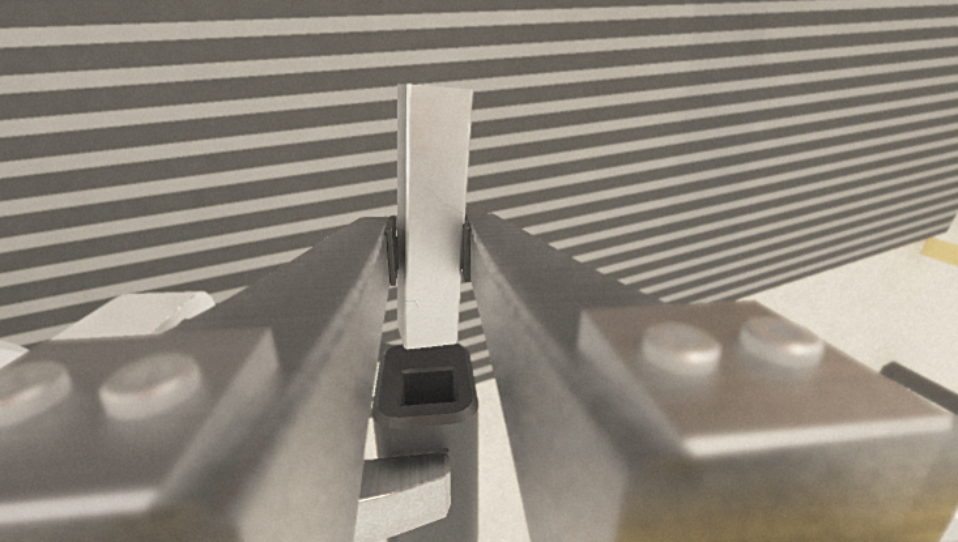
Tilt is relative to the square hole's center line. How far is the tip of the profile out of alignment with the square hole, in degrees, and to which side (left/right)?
4.1 degrees, left
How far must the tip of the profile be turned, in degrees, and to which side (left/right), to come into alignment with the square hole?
4.1 degrees, right
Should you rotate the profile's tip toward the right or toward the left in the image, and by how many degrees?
Toward the right, 4.1°
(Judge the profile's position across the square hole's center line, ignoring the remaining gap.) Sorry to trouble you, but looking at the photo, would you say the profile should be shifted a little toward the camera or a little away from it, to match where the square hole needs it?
toward
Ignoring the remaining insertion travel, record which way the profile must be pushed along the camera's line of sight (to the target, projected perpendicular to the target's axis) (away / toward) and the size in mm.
Toward, 3.8 mm
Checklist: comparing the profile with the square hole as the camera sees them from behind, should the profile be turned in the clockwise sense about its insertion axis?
Yes
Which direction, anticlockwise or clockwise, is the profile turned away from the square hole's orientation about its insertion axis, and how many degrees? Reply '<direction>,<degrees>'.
anticlockwise,11.3
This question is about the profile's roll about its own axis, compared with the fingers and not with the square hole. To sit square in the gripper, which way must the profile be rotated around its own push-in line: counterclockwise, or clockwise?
It must be rotated clockwise, by 11.2 degrees.
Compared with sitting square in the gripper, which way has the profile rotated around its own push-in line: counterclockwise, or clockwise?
It has rotated counterclockwise, by 11.2 degrees.
